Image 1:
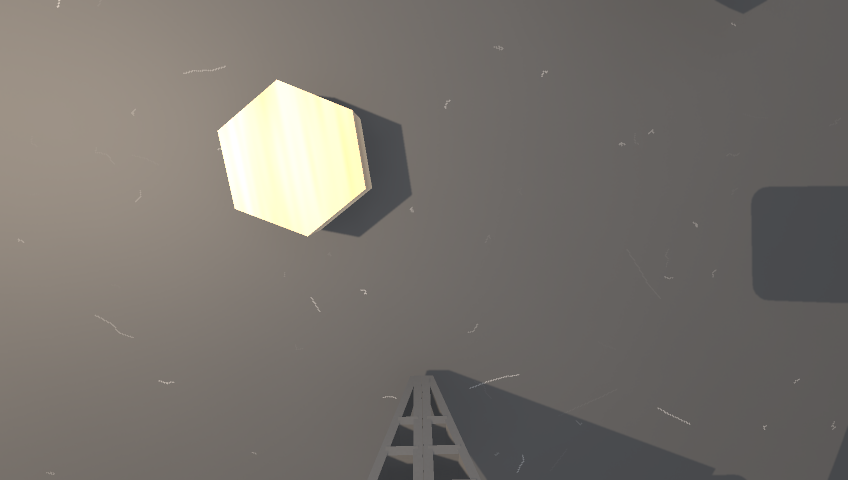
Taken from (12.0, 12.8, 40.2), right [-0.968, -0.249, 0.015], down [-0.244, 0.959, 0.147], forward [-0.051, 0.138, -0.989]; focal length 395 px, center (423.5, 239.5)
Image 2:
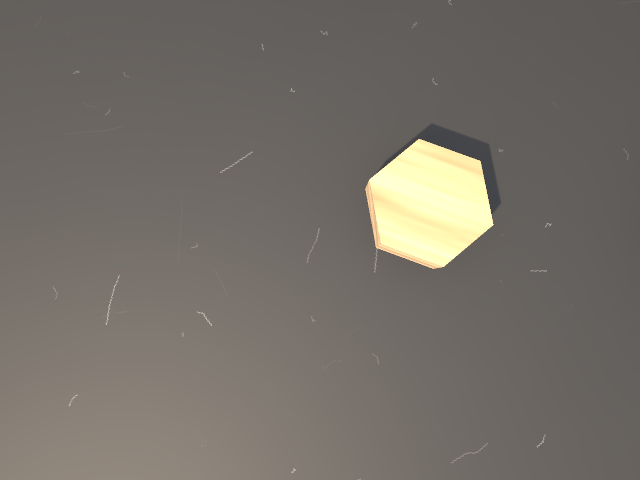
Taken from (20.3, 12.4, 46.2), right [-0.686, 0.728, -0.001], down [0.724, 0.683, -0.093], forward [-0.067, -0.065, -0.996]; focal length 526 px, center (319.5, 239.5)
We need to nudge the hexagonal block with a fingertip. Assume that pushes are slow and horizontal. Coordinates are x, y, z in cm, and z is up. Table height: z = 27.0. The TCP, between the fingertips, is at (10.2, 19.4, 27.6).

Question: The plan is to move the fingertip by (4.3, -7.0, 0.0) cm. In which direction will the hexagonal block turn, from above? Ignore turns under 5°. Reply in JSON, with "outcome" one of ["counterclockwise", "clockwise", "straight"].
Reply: {"outcome": "counterclockwise"}

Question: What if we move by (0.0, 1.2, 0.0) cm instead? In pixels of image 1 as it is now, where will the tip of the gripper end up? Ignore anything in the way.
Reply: (413, 412)
